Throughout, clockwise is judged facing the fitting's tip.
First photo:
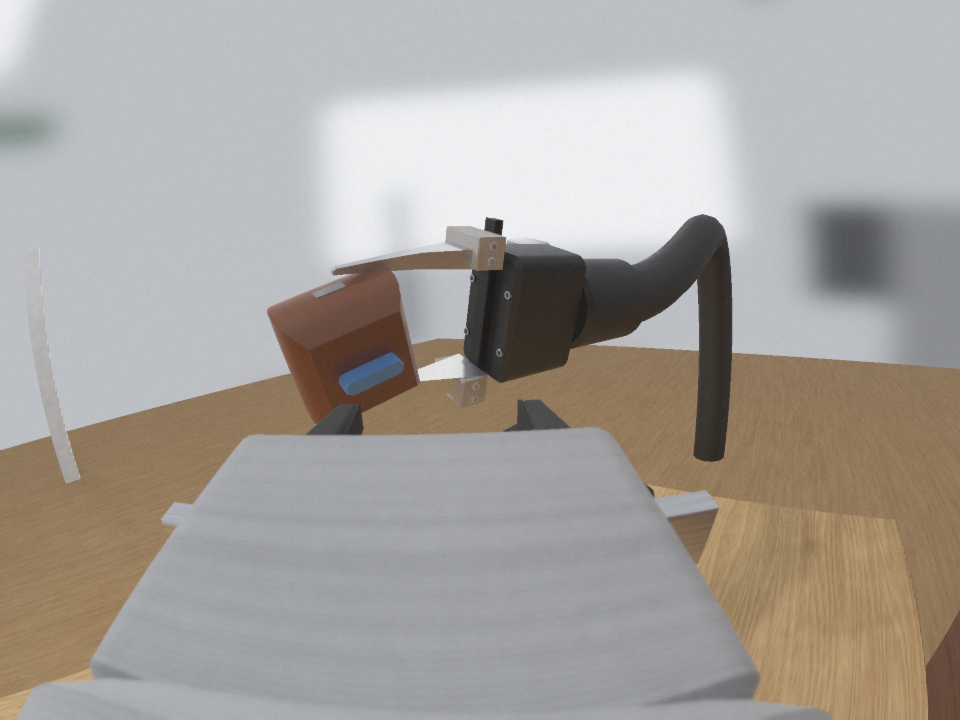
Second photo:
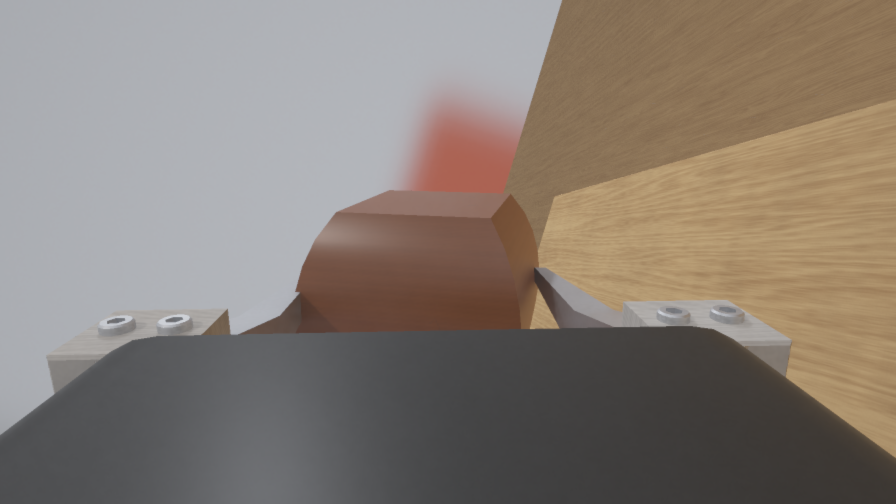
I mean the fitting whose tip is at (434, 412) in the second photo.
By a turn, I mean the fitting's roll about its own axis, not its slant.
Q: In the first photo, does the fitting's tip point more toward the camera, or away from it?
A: toward
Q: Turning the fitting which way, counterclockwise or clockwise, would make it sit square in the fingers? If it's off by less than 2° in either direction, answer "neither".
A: clockwise
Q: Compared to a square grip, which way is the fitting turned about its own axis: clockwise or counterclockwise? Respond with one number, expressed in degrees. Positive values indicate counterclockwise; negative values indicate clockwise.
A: 15.4
